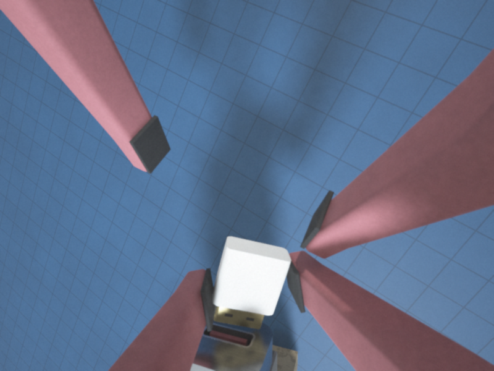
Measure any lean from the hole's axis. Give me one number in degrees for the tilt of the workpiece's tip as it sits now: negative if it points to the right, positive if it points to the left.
+15°

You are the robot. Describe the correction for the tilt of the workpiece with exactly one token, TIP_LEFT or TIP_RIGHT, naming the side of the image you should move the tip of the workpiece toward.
TIP_RIGHT

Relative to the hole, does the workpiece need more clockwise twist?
Yes.

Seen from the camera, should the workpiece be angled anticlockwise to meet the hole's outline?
No

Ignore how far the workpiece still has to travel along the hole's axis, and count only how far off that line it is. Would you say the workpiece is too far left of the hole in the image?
No

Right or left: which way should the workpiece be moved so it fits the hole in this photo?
left

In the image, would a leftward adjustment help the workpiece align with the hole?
Yes

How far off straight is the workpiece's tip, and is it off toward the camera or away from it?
7°, away from the camera

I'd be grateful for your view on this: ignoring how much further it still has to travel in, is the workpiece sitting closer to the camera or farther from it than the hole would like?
farther
